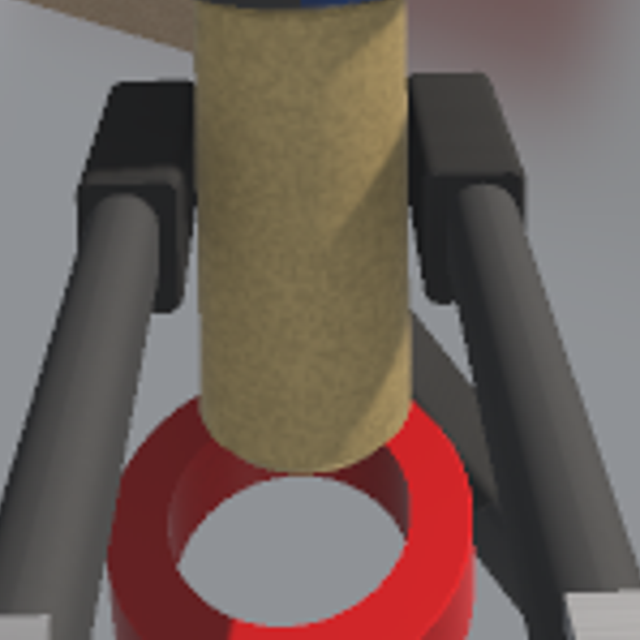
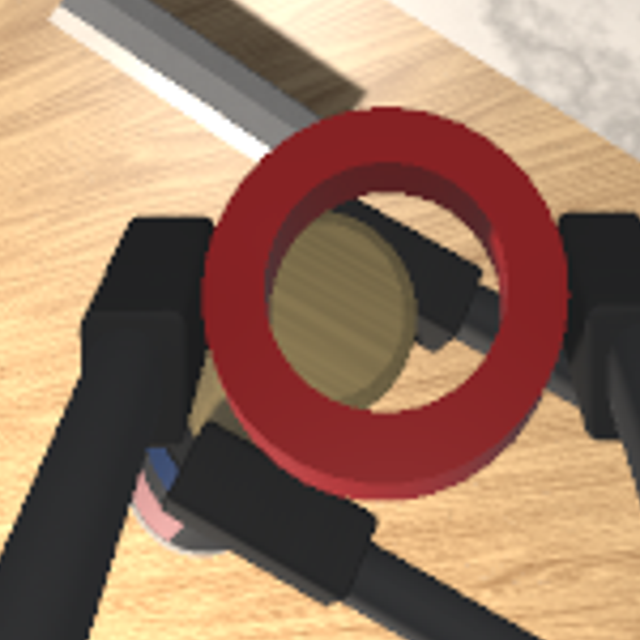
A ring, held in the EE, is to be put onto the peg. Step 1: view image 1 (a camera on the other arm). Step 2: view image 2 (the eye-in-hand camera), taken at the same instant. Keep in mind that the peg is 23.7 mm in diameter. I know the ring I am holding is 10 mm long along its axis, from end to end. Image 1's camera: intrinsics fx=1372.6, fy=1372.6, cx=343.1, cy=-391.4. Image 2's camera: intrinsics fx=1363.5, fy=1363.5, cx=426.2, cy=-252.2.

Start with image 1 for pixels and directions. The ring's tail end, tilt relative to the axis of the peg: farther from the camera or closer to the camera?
farther
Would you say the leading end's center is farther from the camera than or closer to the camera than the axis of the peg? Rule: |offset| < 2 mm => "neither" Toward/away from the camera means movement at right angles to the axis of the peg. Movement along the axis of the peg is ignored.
closer
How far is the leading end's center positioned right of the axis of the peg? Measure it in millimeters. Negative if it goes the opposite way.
-1.9
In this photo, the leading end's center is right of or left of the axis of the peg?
left
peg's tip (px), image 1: [305, 415]
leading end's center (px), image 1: [289, 508]
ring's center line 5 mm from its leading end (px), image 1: [291, 545]
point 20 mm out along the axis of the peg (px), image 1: [308, 588]
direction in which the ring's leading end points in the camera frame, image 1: [-0.04, -0.97, -0.26]
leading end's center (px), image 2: [386, 307]
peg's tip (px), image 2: [322, 308]
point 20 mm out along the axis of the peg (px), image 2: [354, 265]
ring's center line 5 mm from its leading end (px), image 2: [386, 293]
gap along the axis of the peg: 6.3 mm
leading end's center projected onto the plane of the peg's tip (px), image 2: [374, 319]
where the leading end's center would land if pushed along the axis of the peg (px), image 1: [288, 451]
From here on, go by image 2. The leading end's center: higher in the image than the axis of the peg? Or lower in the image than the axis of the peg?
lower
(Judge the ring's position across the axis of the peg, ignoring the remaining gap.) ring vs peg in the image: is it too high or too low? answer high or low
low
